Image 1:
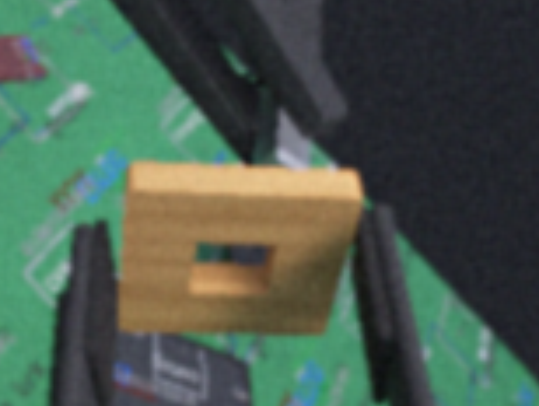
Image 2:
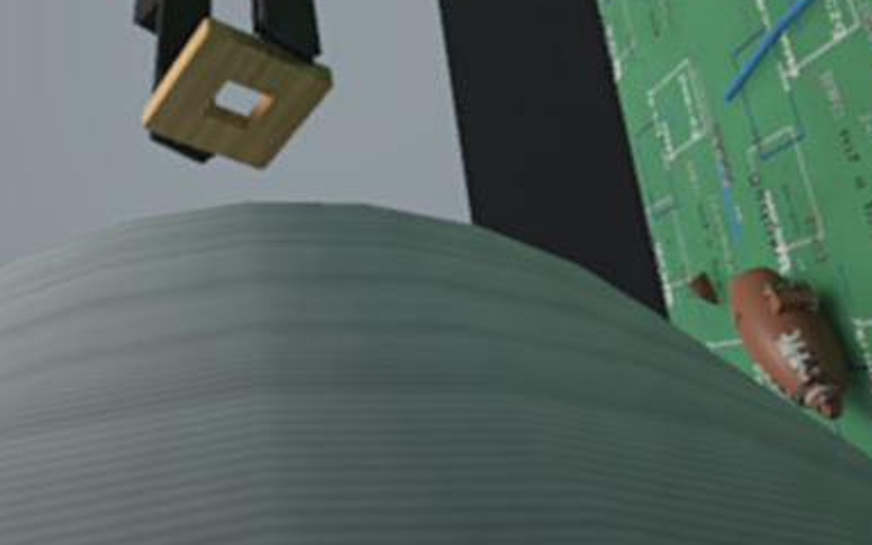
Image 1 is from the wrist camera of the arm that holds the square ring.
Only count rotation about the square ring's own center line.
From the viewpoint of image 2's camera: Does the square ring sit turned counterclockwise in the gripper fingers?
yes

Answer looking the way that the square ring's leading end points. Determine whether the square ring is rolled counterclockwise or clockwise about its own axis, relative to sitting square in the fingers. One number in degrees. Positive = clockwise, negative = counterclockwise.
+8.3

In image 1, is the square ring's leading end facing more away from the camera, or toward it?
away
